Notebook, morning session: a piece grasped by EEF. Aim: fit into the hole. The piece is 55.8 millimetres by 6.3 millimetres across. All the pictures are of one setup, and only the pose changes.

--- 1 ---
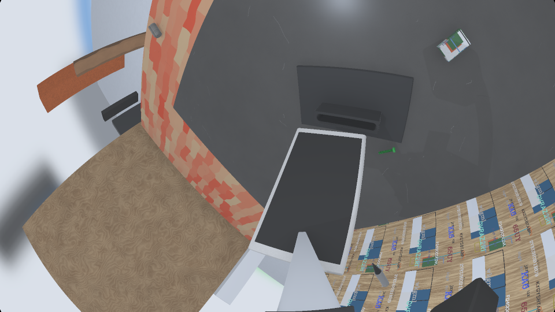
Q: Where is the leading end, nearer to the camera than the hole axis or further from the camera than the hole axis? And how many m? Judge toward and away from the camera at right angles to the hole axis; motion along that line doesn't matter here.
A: 0.002 m nearer
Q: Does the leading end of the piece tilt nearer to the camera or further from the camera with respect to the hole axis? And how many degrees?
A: 10 degrees nearer
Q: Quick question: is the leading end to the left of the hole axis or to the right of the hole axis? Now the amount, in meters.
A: 0.006 m left

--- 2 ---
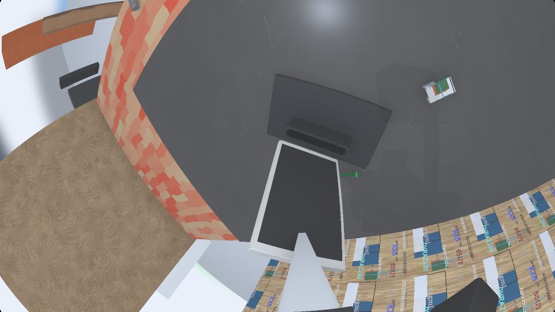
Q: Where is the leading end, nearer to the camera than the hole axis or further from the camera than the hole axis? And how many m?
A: 0.007 m further
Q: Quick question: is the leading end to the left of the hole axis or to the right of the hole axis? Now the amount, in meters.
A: 0.002 m left

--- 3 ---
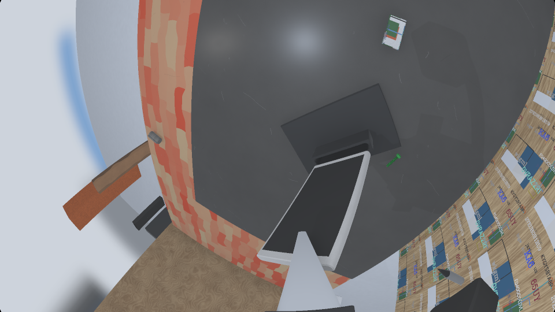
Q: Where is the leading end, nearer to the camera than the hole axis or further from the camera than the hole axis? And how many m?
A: 0.005 m nearer
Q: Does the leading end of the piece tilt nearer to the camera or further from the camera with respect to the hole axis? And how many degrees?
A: 4 degrees nearer
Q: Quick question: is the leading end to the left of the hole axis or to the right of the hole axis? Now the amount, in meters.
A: 0.001 m right

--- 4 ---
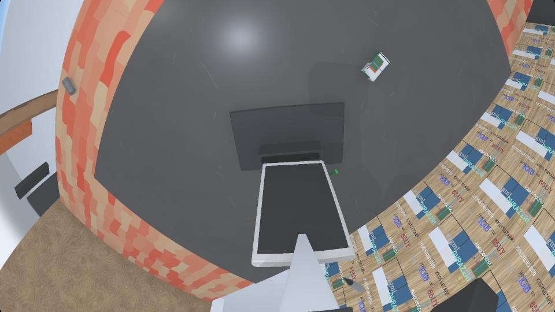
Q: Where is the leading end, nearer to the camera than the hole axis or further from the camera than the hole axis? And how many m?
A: 0.002 m further
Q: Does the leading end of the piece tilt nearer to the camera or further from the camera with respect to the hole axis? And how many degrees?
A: 2 degrees nearer
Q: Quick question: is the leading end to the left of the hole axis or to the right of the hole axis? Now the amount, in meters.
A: 0.002 m right

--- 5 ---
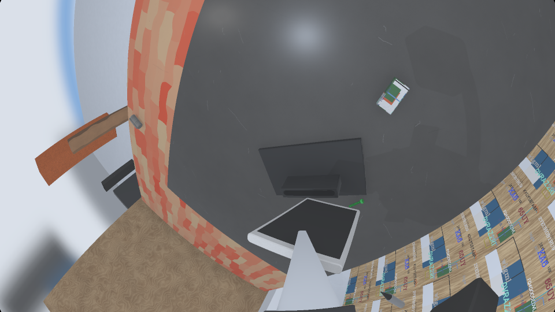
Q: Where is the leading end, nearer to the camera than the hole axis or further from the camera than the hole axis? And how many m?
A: 0.004 m nearer
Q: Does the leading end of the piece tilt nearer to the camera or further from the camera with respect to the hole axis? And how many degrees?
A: 28 degrees further
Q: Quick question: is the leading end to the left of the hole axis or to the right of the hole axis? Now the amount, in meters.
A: 0.027 m right

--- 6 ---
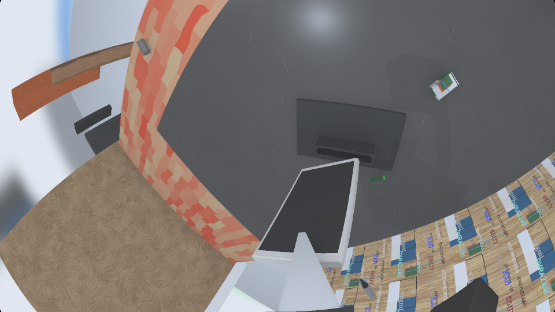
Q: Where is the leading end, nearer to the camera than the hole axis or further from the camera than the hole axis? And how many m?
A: 0.001 m further
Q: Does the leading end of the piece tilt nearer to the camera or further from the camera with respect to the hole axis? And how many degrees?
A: 2 degrees further
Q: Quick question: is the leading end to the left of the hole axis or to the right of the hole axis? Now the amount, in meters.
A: 0.011 m left

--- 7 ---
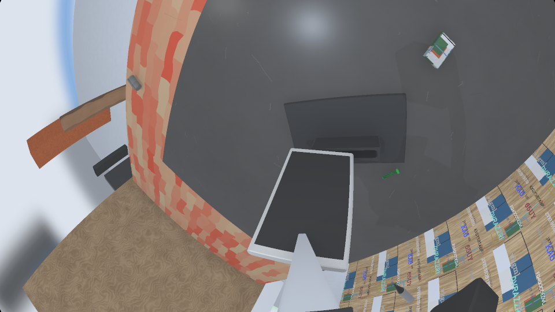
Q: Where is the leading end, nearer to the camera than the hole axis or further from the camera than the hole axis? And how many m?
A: 0.003 m further
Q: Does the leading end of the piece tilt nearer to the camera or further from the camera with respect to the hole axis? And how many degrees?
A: 4 degrees nearer
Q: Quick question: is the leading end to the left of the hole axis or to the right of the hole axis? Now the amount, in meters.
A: 0.020 m left

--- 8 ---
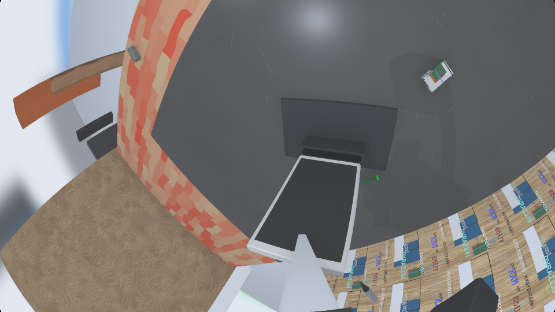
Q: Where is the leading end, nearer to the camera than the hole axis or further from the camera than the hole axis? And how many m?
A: 0.000 m
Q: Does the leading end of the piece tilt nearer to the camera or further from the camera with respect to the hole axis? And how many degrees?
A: 0 degrees
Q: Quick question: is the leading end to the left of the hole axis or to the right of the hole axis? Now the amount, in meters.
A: 0.000 m
